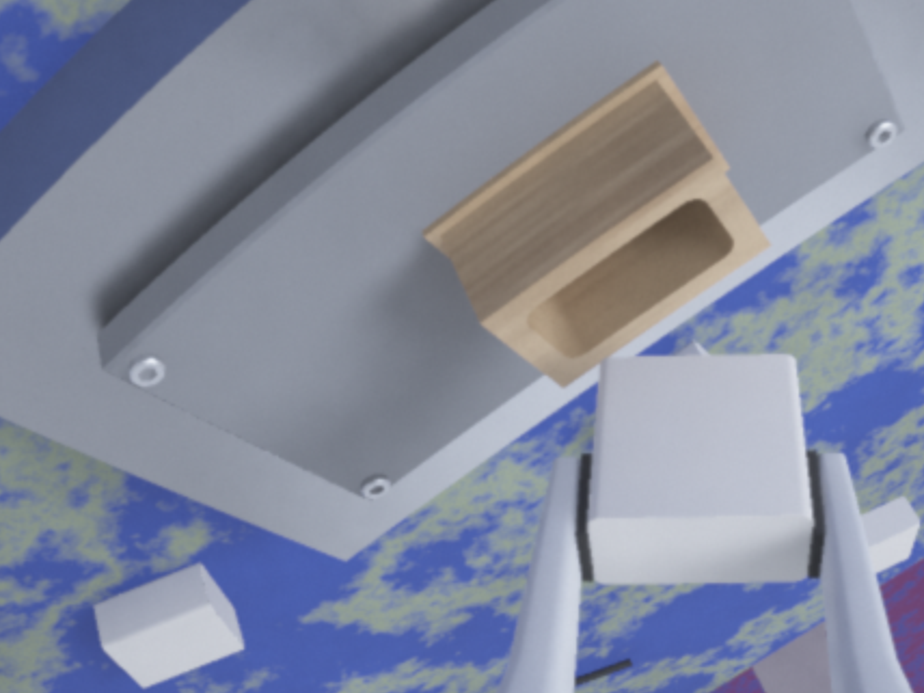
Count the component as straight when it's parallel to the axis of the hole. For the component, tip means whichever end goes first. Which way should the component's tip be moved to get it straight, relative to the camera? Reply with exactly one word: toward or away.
toward

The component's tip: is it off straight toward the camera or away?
Away, by 20.3°.

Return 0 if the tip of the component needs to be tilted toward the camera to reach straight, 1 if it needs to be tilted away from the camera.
0

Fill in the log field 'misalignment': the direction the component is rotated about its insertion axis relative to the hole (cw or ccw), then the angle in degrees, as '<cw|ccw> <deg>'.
cw 26.4

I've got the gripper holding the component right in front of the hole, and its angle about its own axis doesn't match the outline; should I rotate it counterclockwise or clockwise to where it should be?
Rotate it 26.4° counterclockwise.

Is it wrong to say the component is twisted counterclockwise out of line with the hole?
Yes

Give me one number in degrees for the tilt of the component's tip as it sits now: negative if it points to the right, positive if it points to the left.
-19.4°

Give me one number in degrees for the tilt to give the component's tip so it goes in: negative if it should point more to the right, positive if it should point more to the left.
+19.4°

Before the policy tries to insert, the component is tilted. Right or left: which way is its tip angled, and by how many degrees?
Right, 19.4 degrees

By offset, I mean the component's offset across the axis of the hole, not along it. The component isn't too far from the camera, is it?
Yes, it is.

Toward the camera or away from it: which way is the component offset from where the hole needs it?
Away

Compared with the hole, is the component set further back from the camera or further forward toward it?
Further back
